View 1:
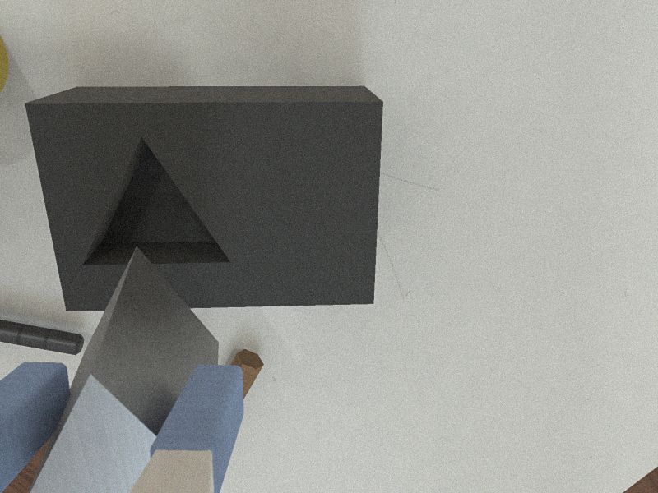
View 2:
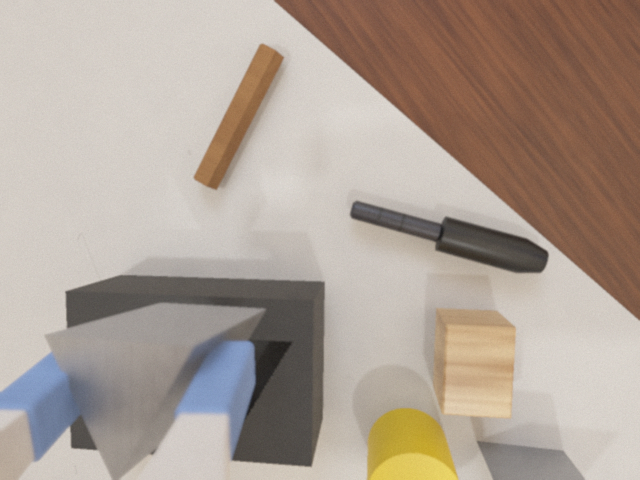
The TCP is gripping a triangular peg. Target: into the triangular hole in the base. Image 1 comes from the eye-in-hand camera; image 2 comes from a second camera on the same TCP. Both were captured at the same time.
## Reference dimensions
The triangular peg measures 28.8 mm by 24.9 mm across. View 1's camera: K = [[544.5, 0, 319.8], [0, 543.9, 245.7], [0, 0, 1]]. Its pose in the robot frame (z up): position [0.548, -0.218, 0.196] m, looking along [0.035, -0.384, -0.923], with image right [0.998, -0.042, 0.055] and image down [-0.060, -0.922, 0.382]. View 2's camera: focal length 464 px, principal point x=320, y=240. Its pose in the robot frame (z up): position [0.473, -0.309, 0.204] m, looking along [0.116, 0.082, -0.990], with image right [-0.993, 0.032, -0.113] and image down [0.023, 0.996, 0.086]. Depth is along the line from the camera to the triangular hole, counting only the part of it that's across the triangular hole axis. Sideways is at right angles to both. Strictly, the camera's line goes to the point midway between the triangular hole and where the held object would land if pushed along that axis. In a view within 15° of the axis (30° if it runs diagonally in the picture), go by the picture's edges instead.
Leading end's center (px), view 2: x=211, y=338
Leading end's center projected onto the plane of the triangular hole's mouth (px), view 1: x=163, y=282
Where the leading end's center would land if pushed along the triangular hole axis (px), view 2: x=230, y=321
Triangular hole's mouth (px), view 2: x=234, y=372
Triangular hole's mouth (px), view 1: x=152, y=224
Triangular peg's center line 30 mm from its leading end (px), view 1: x=121, y=416
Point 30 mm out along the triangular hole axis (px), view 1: x=113, y=281
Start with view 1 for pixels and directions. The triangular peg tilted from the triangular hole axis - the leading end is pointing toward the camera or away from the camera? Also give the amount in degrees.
Toward, 1 degree
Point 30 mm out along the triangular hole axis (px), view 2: x=195, y=420
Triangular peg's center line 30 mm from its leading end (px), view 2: x=145, y=372
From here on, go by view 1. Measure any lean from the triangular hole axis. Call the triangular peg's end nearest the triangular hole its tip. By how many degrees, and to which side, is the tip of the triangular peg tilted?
6° to the left
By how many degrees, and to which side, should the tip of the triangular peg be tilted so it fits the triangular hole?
6° to the right
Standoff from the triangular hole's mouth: 16.0 mm
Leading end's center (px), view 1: x=147, y=315
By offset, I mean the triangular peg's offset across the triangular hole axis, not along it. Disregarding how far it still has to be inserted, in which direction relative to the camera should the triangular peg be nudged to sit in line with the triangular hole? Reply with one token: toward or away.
toward
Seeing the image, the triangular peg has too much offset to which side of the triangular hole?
The right
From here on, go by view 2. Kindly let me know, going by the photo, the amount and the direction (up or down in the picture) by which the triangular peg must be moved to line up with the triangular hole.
Down, 15.0 mm
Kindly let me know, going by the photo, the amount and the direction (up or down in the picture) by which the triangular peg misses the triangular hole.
Up, 15.0 mm
